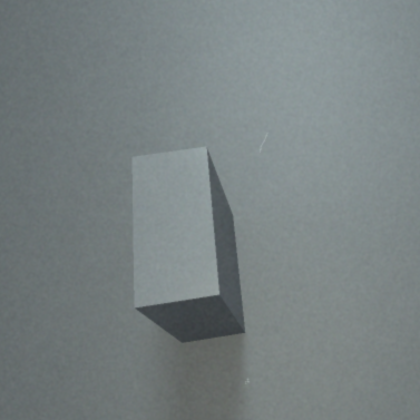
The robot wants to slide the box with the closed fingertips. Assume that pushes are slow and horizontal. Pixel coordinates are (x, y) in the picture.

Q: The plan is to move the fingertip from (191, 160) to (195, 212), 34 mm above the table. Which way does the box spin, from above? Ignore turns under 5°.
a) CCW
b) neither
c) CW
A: b
